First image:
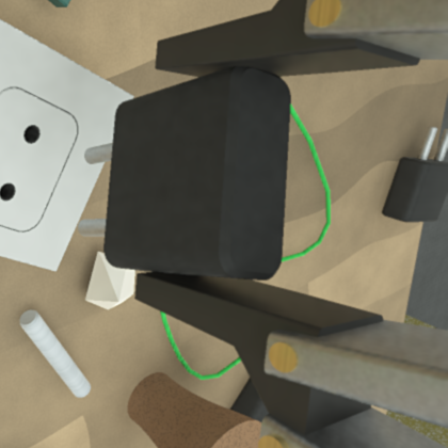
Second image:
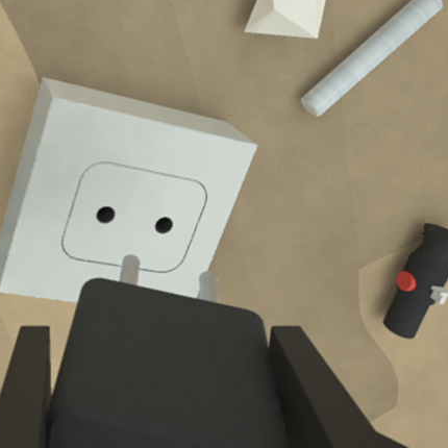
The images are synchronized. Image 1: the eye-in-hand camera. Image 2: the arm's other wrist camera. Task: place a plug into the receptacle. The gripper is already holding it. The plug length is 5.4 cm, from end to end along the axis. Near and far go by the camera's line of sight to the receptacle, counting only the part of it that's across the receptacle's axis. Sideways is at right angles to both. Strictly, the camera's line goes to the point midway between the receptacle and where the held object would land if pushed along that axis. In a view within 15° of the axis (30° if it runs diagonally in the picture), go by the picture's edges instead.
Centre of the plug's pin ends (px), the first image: (86, 191)
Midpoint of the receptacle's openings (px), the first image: (19, 163)
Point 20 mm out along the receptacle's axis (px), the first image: (54, 180)
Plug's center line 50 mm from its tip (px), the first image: (244, 173)
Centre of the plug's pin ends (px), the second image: (169, 268)
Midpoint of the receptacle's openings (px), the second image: (135, 220)
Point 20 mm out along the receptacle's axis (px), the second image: (155, 256)
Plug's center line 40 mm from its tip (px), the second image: (164, 399)
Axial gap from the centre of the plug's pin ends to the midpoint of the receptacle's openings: 30.8 mm
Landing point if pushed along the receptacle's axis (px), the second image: (135, 211)
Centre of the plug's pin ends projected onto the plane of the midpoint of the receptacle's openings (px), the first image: (28, 163)

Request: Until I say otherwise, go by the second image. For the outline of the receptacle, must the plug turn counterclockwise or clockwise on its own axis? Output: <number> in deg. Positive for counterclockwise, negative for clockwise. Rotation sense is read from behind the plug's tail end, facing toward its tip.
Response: -9

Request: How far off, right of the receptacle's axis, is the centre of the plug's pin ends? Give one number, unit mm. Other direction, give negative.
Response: 1.4

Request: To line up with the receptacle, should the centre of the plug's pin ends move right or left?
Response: Left

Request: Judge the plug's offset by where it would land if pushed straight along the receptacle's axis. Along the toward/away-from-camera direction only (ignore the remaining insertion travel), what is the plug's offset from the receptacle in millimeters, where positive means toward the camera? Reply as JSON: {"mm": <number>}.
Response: {"mm": 2.7}

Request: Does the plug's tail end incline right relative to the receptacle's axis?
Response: No

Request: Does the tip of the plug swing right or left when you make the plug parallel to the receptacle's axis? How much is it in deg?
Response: Left, 19 deg

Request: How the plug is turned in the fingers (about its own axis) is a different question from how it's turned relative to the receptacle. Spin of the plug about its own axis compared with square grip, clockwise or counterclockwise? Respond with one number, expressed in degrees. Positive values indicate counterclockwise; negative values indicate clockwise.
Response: -8
